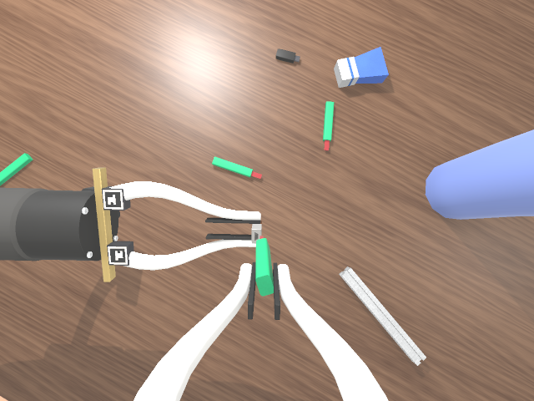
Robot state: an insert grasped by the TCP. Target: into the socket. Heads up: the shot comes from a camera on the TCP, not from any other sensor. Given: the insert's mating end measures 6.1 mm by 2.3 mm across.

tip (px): (262, 238)
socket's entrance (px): (256, 236)
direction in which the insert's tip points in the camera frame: [-0.03, -0.22, 0.97]
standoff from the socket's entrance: 6.0 mm
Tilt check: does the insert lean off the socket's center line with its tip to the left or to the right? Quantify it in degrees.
2.1° left
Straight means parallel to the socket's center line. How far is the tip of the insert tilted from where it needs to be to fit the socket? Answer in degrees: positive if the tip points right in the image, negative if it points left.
-2.1°
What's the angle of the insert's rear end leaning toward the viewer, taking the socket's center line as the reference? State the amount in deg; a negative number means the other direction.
-1.2
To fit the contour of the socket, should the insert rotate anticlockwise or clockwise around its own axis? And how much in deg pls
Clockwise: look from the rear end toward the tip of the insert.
Unclear from this view: somewhere between 25.0° clockwise and 5.0° anticlockwise. I'd look again from closer, or from another side.
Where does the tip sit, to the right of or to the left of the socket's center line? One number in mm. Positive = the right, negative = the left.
+4.7
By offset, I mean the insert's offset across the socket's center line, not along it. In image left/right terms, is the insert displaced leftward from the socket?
No
